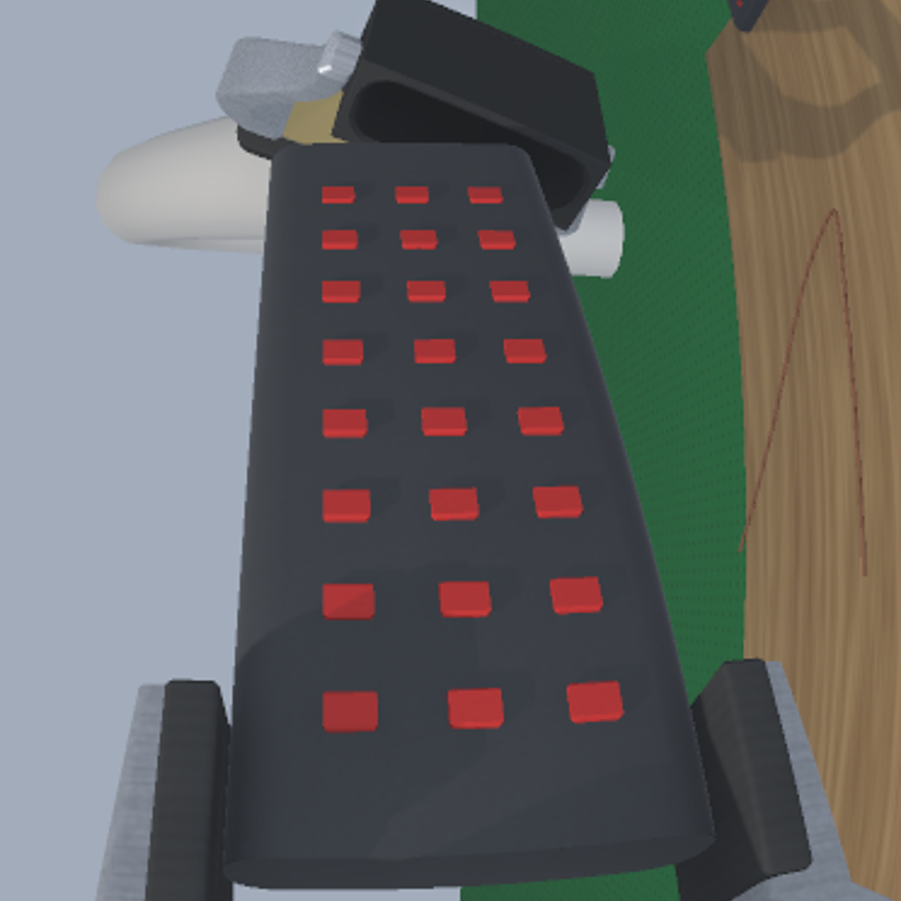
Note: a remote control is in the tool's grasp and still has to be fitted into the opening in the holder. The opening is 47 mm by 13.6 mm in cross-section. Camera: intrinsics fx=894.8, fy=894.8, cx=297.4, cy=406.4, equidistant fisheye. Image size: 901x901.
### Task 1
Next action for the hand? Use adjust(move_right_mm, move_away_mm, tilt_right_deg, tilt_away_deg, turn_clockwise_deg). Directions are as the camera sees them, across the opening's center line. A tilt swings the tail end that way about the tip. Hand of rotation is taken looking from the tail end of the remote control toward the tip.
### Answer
adjust(12.2, 3.4, -9, 3, 20)

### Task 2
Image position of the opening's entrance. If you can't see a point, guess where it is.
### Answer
[471, 149]

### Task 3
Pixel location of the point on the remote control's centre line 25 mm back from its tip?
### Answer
[414, 259]

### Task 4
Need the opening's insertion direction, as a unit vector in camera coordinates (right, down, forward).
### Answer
[0.18, -0.75, 0.64]

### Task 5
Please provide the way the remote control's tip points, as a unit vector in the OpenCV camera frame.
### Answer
[0.02, -0.73, 0.69]

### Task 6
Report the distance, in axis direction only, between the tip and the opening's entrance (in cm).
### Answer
1.6 cm

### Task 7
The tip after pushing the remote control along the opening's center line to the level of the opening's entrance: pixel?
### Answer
[409, 127]

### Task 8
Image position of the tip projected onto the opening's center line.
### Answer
[469, 197]
